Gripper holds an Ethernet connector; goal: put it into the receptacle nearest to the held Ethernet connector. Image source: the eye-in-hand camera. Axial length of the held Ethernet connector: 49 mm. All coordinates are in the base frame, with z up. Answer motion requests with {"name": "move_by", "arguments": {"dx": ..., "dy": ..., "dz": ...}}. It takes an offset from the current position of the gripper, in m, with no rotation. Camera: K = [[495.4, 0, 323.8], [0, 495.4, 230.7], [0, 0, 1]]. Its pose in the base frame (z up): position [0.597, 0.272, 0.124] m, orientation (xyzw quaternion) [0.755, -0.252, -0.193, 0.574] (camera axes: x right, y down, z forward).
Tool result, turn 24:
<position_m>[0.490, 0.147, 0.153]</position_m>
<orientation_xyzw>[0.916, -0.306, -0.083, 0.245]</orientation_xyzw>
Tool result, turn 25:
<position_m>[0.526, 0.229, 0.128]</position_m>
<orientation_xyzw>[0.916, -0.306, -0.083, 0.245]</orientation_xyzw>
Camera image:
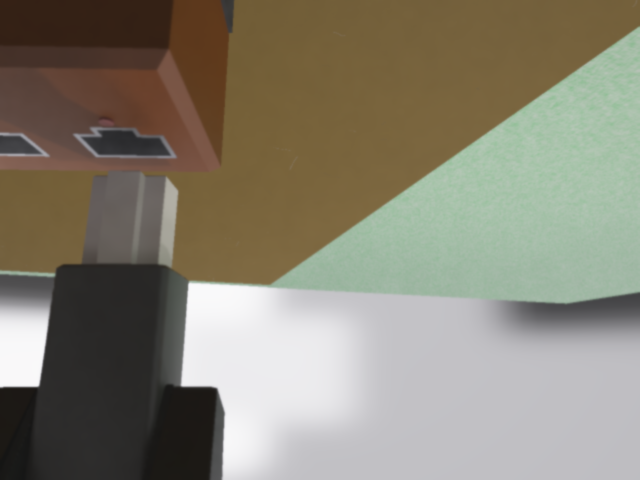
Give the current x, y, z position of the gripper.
[0.526, 0.229, 0.128]
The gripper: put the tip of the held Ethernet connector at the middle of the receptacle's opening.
{"name": "move_by", "arguments": {"dx": 0.004, "dy": 0.004, "dz": -0.004}}
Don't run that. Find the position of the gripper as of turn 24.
[0.490, 0.147, 0.153]
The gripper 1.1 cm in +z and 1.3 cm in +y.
{"name": "move_by", "arguments": {"dx": 0.000, "dy": 0.013, "dz": 0.011}}
